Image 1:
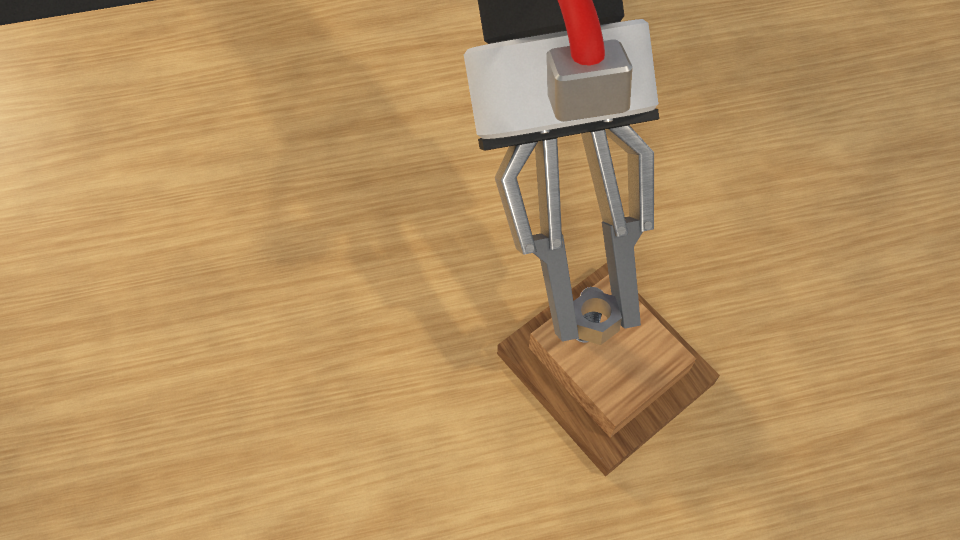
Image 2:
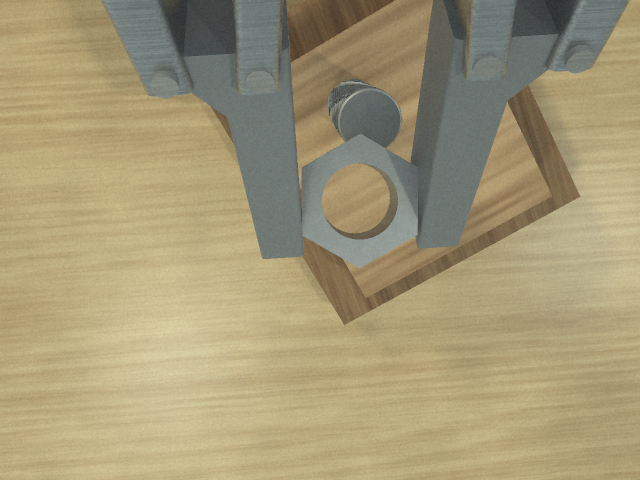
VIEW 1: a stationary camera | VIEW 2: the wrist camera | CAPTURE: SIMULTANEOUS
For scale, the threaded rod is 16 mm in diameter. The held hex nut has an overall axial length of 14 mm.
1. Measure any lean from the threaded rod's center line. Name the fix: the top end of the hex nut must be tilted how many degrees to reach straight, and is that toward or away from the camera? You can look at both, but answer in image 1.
8 degrees toward the camera
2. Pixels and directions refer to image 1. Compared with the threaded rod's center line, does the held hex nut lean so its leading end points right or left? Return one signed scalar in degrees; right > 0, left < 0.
+5
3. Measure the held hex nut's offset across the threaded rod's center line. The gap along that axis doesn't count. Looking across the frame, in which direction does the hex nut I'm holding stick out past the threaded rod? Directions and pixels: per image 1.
To the right.
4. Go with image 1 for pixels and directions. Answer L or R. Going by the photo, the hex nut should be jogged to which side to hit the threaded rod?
L
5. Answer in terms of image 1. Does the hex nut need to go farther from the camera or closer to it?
Farther from the camera, by 18 mm.
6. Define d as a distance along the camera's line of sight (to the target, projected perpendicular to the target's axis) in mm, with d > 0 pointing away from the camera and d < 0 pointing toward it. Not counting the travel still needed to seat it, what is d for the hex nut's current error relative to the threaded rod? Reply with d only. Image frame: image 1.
-18
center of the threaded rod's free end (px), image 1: (593, 298)
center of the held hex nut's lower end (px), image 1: (594, 323)
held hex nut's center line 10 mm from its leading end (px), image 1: (595, 313)
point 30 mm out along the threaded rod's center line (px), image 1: (599, 274)
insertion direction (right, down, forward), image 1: [-0.01, 0.47, 0.89]
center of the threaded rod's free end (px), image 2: (370, 121)
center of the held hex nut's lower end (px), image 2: (354, 198)
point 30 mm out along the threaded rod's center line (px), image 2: (387, 137)
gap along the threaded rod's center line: 4 mm
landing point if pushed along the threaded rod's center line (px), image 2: (353, 194)
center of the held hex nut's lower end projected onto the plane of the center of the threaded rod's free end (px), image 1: (593, 326)
